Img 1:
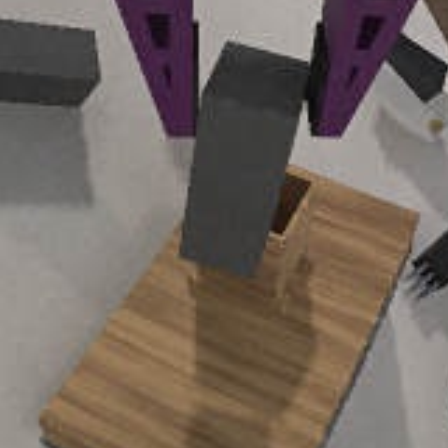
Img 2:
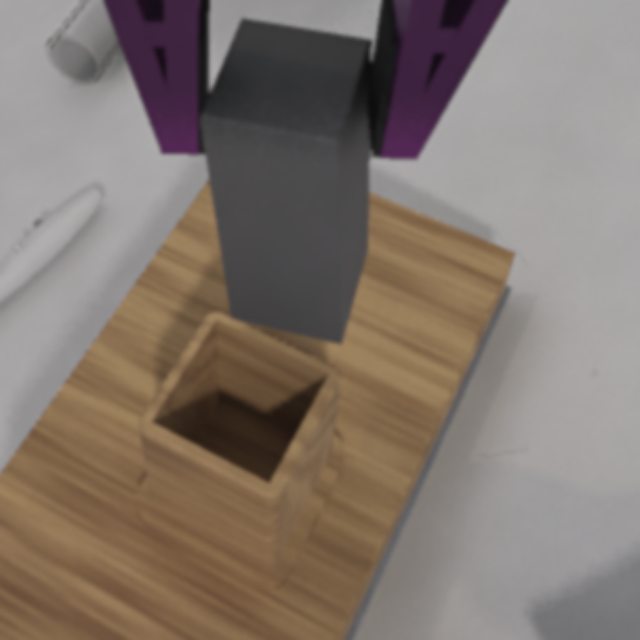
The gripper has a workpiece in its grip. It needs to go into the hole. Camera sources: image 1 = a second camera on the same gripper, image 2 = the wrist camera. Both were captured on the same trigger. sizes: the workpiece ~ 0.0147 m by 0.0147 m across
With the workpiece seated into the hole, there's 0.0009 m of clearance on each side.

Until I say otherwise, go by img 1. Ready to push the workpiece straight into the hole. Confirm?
Not yet. Tilt the workpiece's tail end 4° left, pivoting on its tip. Roll it 11° clockwise, as seen from its tail end. Move the workpiece 5.7 mm right and 15.5 mm farther from the camera. Then push it straight in.
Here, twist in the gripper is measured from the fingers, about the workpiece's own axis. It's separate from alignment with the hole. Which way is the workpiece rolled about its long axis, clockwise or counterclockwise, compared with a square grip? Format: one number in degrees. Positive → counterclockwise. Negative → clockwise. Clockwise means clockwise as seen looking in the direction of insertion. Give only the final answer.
-17
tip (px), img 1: (226, 241)
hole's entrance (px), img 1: (261, 193)
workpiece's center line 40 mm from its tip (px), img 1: (259, 80)
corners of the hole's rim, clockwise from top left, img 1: (242, 154), (312, 182), (281, 236), (207, 205)
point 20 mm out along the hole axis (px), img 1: (270, 124)
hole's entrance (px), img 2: (241, 397)
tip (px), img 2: (300, 284)
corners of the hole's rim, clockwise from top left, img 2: (216, 319), (329, 373), (269, 483), (151, 421)
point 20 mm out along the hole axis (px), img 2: (241, 311)
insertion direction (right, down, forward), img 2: [0.00, 0.66, 0.75]
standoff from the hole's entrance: 2.8 mm
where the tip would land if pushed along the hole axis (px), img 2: (300, 296)
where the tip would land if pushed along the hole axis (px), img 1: (225, 250)
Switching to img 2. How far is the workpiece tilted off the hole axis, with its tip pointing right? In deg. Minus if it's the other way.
4
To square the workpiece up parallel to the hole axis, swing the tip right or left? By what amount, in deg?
left, 4°
